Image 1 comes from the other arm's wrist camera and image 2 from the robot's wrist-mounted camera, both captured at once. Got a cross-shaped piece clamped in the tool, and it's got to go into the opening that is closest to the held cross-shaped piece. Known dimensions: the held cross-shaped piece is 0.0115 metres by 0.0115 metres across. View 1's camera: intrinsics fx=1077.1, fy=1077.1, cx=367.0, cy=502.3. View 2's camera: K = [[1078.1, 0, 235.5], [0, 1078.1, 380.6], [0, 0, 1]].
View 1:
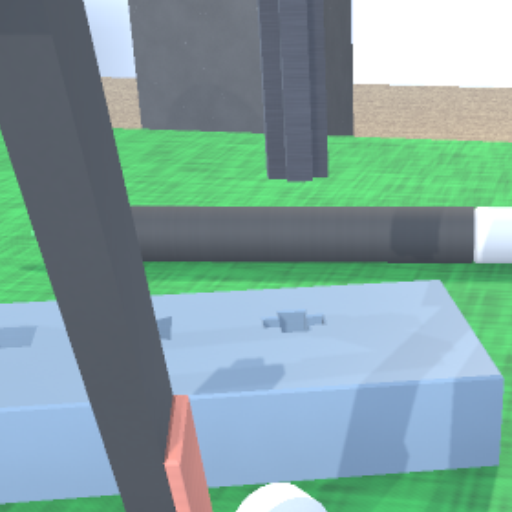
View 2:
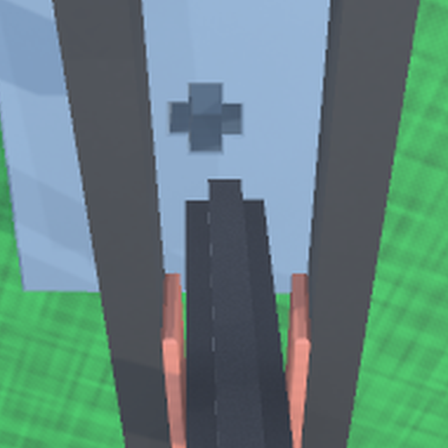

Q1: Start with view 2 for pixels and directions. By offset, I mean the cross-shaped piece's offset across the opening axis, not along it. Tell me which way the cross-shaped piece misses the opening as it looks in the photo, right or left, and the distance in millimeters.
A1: Right, 3.6 millimeters
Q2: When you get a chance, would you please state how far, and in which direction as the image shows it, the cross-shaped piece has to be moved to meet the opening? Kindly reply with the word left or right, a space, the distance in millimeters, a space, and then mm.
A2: left 3.6 mm
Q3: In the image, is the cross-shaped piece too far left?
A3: No
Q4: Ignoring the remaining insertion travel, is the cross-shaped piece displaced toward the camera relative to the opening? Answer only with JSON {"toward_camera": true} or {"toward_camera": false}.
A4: {"toward_camera": false}
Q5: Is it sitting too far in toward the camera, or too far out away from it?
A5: Too far out away from it
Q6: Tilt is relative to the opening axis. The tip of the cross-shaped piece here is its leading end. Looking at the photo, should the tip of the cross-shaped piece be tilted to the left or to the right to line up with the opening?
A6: To the right.
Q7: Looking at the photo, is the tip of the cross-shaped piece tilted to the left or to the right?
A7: To the left.
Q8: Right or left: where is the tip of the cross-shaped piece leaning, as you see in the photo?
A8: left
